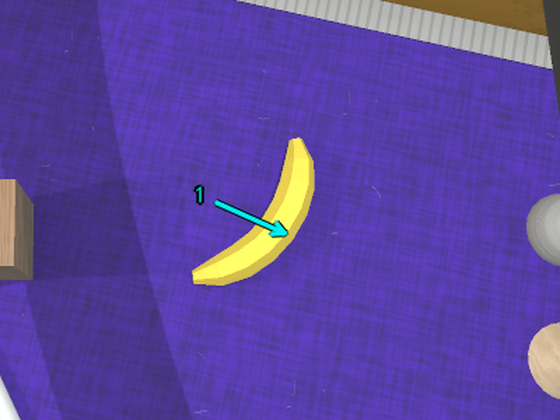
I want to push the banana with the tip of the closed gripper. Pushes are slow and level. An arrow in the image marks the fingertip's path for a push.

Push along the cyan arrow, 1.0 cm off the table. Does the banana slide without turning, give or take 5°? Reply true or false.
false
